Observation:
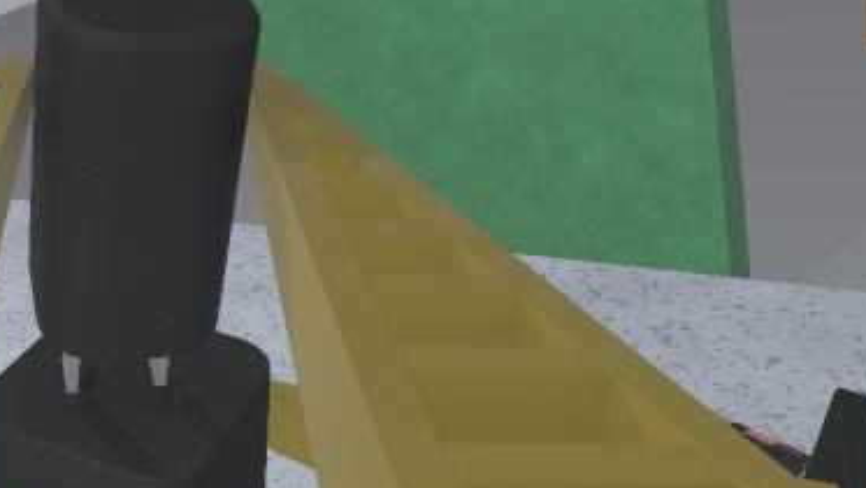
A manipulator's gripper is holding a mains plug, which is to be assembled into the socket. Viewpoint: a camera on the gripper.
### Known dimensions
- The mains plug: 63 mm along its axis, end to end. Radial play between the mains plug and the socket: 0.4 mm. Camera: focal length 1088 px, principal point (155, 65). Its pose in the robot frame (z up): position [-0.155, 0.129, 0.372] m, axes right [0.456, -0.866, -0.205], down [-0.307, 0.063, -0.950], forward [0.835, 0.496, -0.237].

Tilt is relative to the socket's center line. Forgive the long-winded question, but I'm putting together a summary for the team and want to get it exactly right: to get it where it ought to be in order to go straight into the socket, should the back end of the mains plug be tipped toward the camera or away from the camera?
Away

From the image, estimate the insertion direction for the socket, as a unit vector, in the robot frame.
[-0.01, 0.23, -0.97]

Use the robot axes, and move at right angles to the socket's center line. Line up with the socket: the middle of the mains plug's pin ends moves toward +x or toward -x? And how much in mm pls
0.2 mm -x

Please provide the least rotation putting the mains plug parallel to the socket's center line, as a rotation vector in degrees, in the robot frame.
[-9, 6, 2]

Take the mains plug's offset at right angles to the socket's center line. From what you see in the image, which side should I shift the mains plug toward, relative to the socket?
The right

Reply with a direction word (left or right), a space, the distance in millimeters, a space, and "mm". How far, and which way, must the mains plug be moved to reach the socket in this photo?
right 2.5 mm

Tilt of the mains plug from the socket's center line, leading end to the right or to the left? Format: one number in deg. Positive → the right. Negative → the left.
-4

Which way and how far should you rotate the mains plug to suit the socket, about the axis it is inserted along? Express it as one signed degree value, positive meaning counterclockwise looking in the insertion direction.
-39°

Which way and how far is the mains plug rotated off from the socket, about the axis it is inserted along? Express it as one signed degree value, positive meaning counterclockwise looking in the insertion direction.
+39°

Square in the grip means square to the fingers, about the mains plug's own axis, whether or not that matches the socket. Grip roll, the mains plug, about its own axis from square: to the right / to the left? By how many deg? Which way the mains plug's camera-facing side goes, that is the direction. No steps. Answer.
11° right

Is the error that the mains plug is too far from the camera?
Yes

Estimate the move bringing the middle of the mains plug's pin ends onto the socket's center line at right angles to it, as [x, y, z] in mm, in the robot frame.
[-0.2, -2.9, -0.7]

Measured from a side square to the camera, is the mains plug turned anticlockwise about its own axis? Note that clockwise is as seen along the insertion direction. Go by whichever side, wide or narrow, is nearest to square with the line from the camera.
yes
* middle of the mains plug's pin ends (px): (113, 374)
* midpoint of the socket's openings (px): (130, 389)
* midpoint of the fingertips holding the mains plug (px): (137, 77)
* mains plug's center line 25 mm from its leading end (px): (124, 238)
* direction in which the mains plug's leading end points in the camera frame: [-0.08, 0.87, 0.49]
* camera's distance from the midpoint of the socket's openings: 16.4 cm
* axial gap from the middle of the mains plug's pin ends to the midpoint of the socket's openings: 1.3 mm
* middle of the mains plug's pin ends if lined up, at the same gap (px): (130, 381)
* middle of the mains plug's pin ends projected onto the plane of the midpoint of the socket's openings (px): (113, 382)
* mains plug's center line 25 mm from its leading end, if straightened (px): (110, 220)
